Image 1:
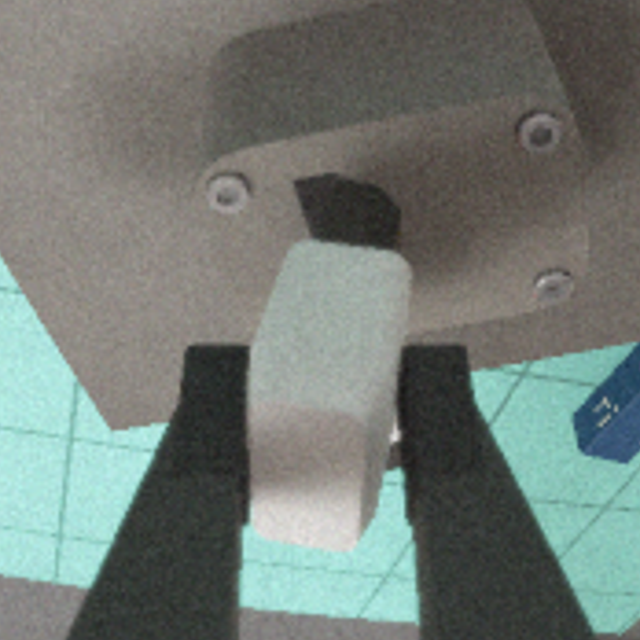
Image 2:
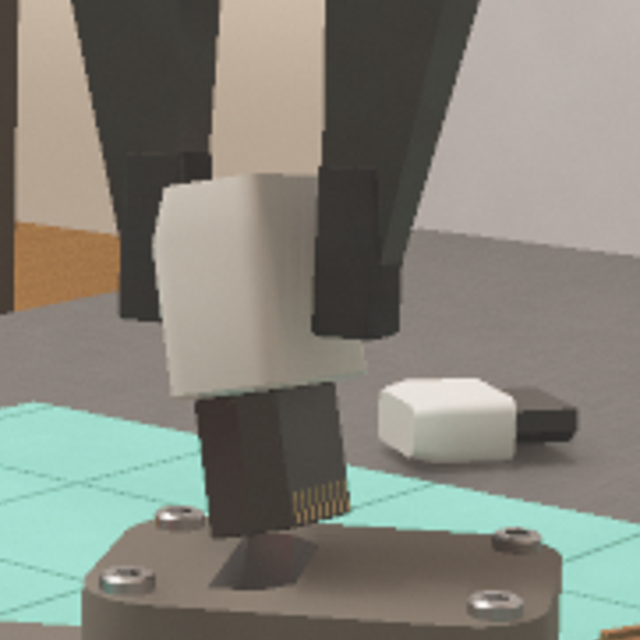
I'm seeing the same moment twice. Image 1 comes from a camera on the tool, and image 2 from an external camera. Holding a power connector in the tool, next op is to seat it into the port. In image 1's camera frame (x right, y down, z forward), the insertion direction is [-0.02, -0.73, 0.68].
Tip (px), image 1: (366,259)
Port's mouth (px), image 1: (347,242)
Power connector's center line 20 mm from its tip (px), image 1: (338,361)
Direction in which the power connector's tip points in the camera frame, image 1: [0.20, -0.63, 0.75]
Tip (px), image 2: (289,525)
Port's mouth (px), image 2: (267,561)
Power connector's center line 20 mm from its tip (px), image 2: (266,345)
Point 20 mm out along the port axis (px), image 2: (273,384)
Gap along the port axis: 4 mm
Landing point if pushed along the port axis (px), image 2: (288,562)
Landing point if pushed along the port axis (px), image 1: (364,237)

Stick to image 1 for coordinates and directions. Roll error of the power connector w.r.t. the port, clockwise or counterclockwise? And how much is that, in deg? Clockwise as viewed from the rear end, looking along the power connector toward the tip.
13.8° clockwise

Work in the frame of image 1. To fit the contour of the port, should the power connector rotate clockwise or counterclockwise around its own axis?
Counterclockwise

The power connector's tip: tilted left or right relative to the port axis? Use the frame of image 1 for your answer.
Right

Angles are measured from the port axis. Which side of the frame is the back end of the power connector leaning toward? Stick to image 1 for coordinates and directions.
Left

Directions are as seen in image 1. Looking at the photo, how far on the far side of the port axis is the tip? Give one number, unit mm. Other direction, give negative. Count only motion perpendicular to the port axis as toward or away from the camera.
-1

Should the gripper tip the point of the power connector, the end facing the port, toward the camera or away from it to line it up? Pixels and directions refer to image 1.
Toward the camera

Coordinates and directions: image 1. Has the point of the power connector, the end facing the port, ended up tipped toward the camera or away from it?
Away from it

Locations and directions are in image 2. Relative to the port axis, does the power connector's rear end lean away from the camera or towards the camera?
Away

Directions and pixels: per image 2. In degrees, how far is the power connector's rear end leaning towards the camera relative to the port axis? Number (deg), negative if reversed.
-11.5
